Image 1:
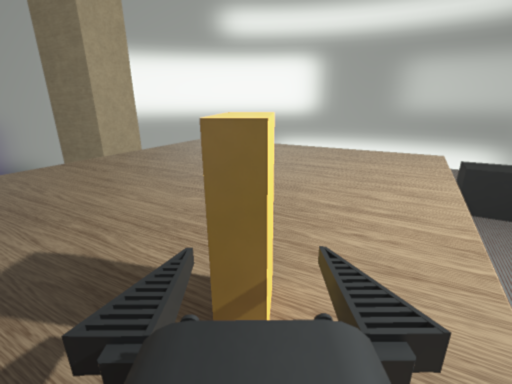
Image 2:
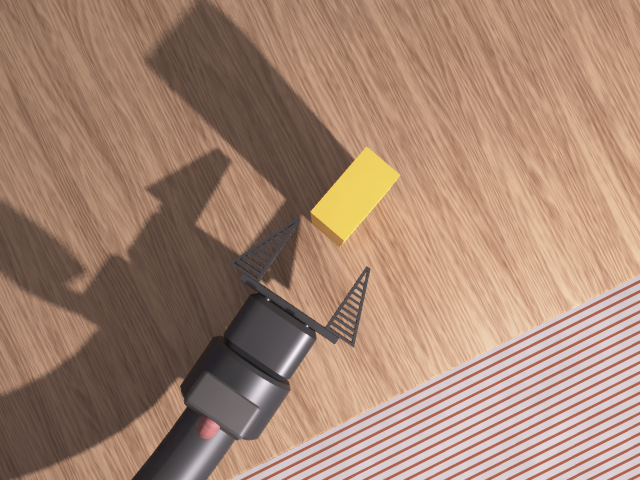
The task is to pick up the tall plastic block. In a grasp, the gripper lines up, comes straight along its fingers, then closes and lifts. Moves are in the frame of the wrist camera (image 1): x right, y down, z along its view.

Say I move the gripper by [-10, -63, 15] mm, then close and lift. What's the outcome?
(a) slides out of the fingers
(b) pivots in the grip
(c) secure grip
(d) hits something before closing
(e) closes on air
c
